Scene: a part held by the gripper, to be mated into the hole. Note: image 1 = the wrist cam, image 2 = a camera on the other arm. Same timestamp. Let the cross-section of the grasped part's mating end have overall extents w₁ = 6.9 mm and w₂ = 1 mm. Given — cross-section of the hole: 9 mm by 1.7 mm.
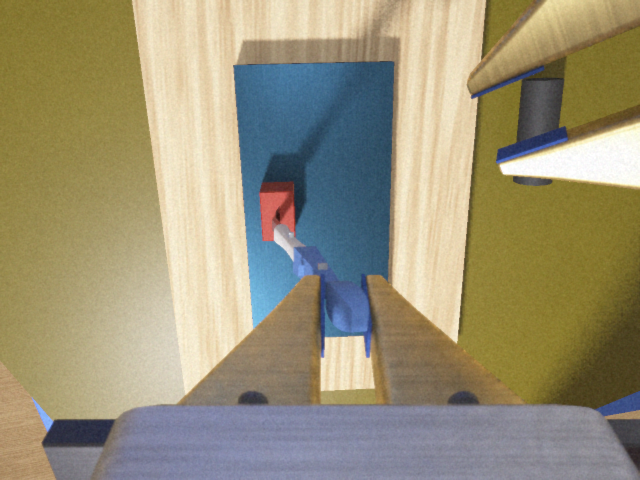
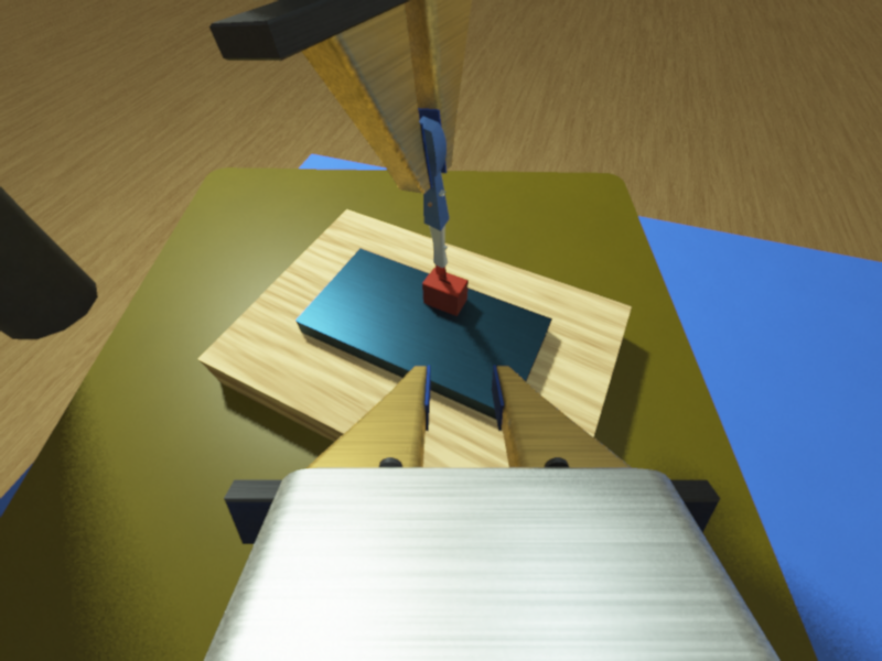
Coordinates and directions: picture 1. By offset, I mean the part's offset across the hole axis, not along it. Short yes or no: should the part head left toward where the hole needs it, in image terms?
No
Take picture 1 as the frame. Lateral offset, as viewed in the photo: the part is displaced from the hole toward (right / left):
Left
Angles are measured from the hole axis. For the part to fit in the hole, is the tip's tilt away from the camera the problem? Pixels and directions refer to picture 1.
Yes
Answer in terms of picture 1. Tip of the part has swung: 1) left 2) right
1
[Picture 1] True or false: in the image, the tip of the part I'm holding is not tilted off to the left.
False
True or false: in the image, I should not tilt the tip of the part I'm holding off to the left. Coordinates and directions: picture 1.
True
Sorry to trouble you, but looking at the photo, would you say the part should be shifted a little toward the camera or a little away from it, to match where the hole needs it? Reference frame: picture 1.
toward
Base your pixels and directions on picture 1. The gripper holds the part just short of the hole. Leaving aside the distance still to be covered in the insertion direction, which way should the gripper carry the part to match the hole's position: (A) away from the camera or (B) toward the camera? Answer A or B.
B
